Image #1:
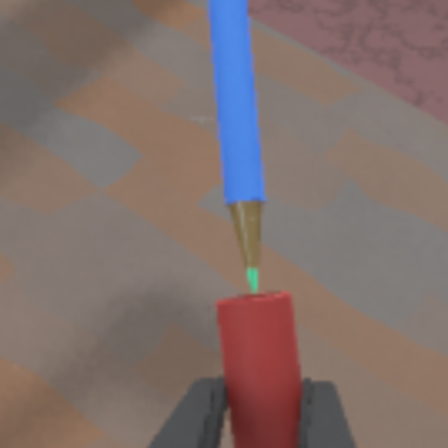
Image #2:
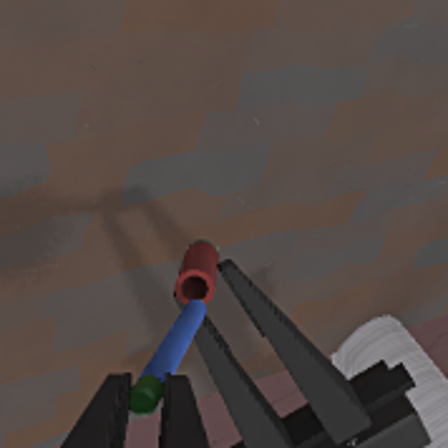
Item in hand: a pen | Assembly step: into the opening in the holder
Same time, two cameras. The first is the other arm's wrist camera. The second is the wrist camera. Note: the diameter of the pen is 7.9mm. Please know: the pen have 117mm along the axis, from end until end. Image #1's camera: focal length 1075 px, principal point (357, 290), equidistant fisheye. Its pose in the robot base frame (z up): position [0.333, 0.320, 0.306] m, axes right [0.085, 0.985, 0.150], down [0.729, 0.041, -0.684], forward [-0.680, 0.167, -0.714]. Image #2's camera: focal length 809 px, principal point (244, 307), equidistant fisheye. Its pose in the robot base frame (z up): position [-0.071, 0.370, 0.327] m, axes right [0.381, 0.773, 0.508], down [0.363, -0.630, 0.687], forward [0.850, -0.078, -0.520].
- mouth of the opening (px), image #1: (253, 296)
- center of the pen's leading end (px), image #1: (254, 292)
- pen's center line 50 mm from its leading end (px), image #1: (231, 47)
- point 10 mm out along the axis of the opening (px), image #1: (248, 246)
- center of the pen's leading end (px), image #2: (202, 298)
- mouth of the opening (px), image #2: (194, 288)
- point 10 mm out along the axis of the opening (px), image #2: (192, 297)
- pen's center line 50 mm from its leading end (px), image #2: (182, 332)
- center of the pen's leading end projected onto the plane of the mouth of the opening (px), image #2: (202, 297)
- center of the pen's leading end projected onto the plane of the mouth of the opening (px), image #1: (254, 297)
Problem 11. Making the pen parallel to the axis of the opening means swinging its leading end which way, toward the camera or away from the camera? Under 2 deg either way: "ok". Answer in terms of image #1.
away
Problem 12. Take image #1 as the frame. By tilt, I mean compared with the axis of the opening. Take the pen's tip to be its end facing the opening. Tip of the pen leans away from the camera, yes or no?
No
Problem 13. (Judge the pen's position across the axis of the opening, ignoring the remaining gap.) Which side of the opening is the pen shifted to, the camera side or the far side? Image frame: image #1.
The camera side, 5 mm.
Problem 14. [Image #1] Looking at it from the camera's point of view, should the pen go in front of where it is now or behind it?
behind
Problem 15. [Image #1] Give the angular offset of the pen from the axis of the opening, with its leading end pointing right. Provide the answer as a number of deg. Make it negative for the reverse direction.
-1
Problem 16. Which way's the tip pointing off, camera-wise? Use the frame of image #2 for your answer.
Away from the camera.
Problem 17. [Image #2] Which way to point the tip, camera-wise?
Toward the camera.
